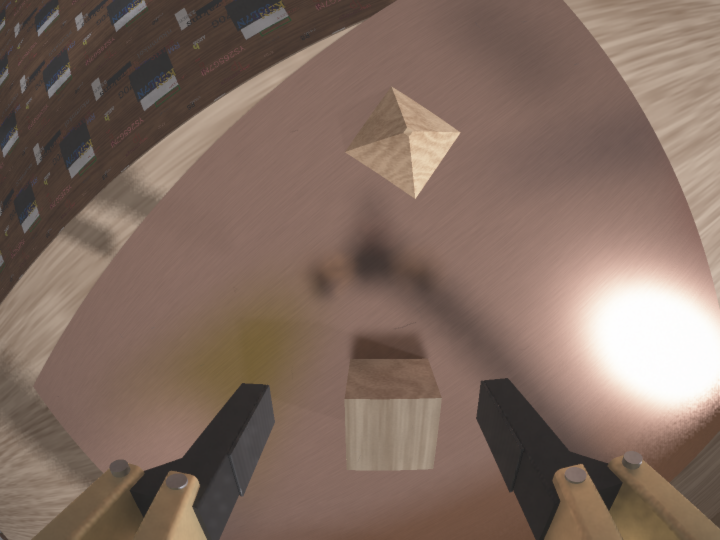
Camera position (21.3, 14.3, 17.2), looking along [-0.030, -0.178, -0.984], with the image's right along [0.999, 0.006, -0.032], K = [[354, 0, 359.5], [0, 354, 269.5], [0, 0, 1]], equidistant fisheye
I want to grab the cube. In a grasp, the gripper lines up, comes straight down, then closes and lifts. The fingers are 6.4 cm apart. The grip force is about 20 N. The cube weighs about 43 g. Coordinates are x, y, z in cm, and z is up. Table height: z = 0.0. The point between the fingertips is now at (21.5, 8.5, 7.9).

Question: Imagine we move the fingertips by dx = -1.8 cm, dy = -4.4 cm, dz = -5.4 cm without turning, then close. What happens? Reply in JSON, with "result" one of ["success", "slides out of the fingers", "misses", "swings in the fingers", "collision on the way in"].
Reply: {"result": "collision on the way in"}
